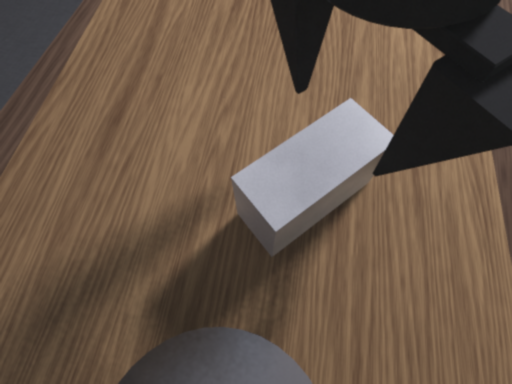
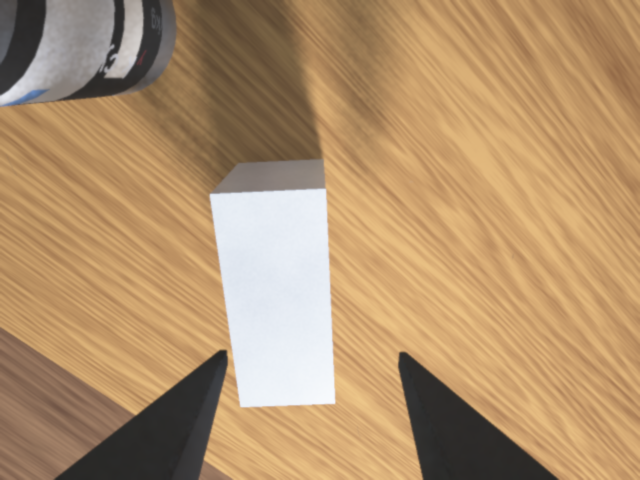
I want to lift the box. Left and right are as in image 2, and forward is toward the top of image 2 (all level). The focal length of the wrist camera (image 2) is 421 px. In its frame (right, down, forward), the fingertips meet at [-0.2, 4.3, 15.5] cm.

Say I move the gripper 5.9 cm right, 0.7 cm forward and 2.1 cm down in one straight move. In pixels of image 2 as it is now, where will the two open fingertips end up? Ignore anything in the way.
[382, 310] and [535, 312]

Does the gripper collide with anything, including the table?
Yes.
